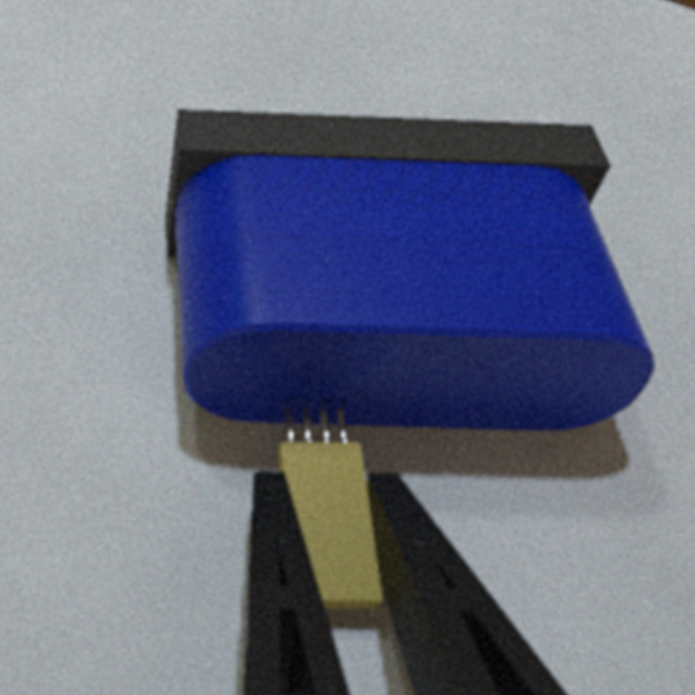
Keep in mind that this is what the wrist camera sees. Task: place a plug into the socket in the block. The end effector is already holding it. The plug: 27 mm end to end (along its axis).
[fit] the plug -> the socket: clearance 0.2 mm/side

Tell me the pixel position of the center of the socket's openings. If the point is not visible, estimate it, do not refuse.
(317, 401)

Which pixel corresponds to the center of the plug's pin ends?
(313, 408)

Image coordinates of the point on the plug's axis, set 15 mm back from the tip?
(326, 514)

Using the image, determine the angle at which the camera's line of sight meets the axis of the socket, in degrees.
59 deg

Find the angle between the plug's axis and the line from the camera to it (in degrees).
69 deg

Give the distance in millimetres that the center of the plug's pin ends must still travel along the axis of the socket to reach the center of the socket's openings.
1.2 mm

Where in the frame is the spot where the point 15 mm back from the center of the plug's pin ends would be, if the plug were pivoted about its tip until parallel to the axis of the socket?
(328, 506)

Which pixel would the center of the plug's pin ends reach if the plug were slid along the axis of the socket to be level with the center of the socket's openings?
(312, 401)

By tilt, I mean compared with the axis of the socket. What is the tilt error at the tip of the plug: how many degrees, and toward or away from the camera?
9° toward the camera

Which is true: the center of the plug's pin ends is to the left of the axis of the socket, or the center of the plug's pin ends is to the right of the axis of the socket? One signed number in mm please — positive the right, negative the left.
-0.7
